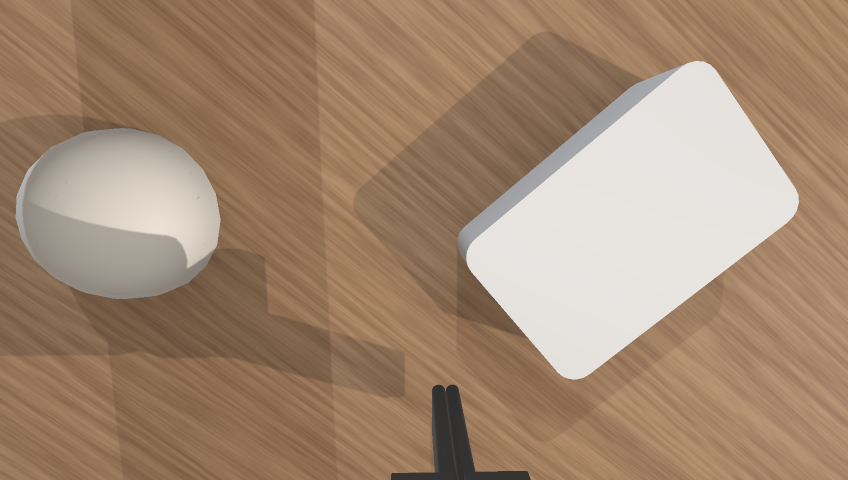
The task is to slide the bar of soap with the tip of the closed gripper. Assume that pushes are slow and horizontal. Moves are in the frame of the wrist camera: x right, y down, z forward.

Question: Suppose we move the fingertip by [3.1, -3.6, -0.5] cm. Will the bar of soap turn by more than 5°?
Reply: No
